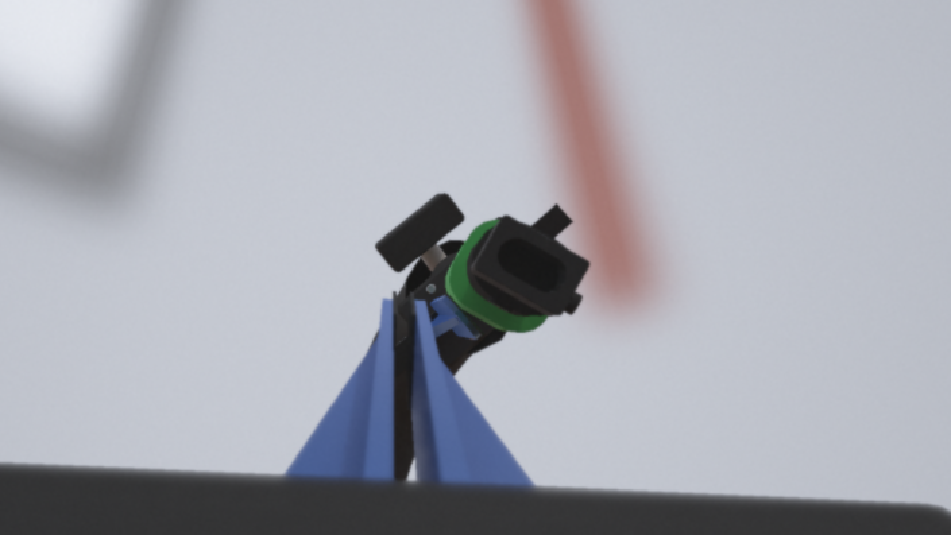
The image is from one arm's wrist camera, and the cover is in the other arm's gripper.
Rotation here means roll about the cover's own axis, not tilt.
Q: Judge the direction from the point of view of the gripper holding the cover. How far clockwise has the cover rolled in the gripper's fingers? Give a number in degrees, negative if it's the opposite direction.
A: 18
